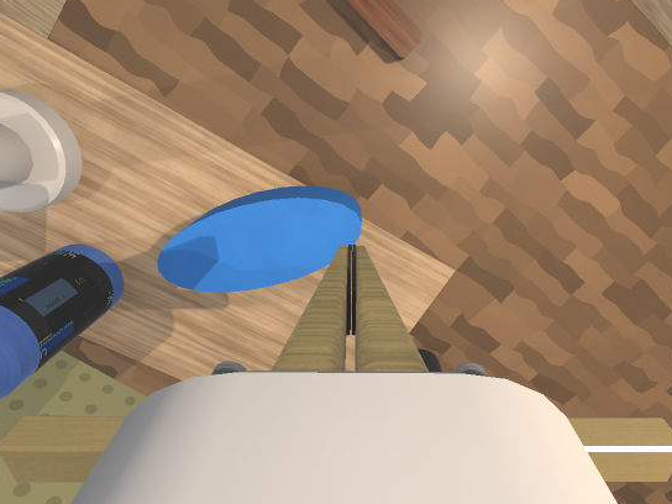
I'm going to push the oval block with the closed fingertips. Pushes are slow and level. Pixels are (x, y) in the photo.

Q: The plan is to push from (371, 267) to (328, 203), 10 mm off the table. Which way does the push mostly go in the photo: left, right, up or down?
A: up

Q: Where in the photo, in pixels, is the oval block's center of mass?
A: (264, 237)

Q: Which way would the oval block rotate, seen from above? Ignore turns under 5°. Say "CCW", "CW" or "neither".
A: CCW
